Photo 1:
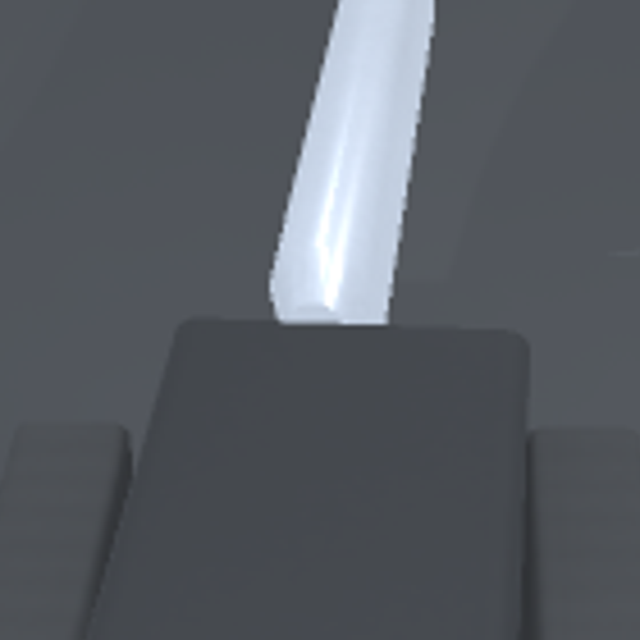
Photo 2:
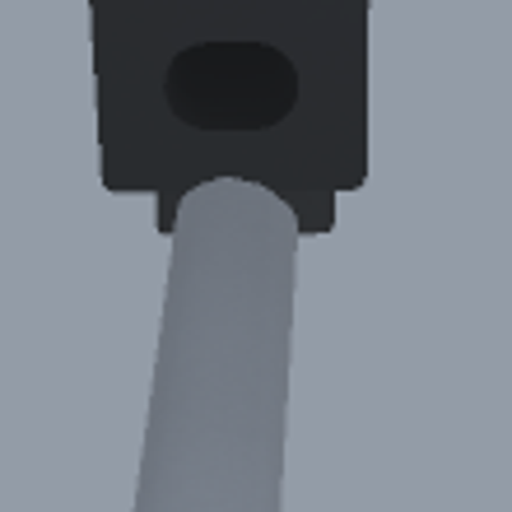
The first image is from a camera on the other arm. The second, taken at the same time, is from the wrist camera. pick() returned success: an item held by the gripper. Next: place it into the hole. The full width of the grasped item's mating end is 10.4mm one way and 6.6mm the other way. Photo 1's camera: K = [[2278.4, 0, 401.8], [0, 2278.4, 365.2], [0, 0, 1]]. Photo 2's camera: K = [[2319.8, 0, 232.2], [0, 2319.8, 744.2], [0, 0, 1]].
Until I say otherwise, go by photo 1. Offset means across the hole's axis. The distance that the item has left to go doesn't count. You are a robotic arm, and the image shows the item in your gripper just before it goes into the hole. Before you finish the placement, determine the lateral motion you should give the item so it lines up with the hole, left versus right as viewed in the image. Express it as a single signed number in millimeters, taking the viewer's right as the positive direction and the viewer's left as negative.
+3.7 mm
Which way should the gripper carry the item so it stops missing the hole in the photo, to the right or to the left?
It should carry it to the right.
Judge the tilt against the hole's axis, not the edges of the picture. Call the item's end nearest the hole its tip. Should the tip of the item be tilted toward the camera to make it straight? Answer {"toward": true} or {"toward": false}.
{"toward": false}
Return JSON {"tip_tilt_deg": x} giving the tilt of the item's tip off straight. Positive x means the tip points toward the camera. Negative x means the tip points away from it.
{"tip_tilt_deg": 2}
